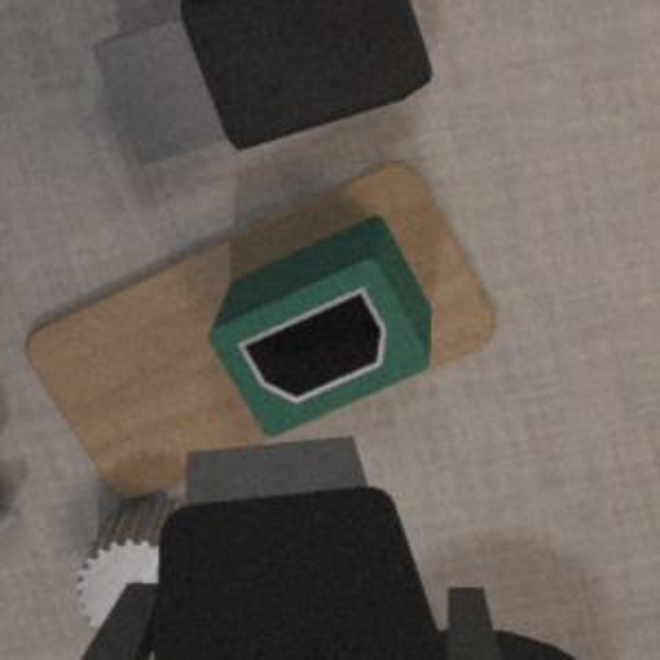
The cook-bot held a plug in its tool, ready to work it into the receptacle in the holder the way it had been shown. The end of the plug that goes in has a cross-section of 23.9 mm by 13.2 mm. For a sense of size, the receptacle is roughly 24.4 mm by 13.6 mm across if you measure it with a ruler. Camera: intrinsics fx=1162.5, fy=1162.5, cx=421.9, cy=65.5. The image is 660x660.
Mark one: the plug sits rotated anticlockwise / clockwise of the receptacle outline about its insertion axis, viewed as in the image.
clockwise
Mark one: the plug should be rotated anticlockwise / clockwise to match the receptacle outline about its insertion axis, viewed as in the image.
anticlockwise
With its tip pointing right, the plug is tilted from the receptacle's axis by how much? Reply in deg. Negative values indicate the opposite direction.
-10
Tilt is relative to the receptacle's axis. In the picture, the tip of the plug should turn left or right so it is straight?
right
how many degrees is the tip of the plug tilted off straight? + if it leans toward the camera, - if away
-9°
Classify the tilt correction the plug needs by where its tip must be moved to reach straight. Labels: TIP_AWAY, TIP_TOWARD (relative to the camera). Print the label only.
TIP_TOWARD
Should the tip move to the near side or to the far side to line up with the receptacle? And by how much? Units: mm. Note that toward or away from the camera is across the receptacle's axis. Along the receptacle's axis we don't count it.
3.0 mm to the far side
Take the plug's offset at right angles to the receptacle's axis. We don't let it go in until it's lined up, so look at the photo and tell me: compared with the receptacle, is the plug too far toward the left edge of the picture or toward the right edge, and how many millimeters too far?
Toward the left edge, 2.5 mm
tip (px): x=272, y=485
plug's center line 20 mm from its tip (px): x=282, y=561
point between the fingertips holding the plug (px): x=305, y=601
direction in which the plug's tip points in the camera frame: [-0.19, -0.13, 0.97]
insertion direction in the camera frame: [0.02, -0.25, 0.97]
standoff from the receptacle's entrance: 47.1 mm
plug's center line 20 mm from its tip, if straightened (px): x=249, y=578
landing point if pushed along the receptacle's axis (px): x=309, y=333
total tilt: 14°
